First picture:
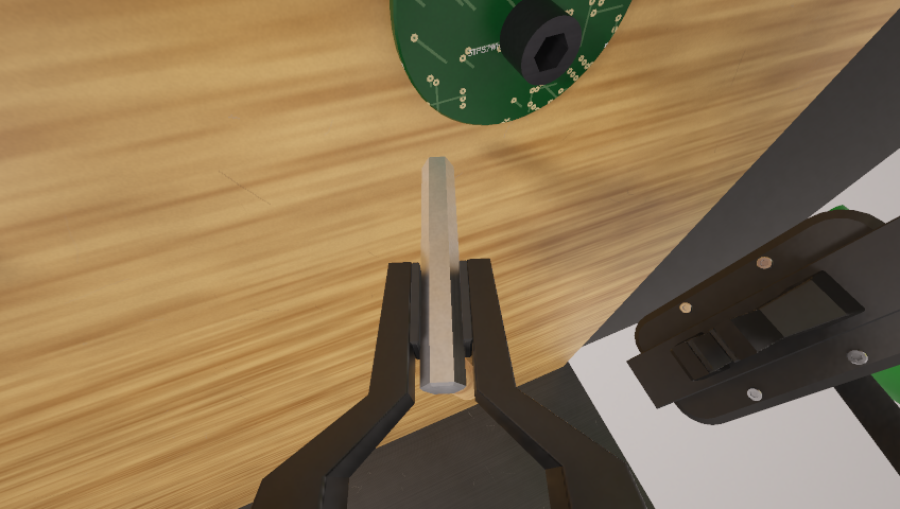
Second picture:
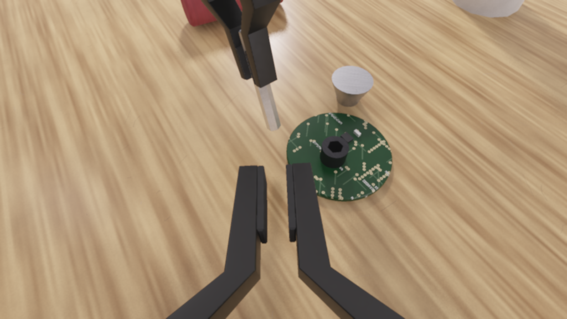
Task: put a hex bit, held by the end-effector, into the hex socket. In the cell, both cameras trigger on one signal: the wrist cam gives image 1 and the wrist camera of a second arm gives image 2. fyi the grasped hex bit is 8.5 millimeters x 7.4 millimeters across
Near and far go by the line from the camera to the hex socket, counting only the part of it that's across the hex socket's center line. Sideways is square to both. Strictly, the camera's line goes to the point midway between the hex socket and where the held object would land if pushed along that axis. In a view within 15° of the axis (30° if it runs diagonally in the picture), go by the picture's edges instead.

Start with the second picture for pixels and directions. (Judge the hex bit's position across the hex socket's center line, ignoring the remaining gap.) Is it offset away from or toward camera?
Away
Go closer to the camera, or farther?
Closer.
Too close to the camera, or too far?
Too far.
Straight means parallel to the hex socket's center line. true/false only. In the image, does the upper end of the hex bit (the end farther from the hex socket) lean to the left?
true
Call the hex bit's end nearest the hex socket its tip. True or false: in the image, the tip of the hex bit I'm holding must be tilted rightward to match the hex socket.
False
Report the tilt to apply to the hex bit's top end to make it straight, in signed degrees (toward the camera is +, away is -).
+15.0°
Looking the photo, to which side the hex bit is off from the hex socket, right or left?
Left
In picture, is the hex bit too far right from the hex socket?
No
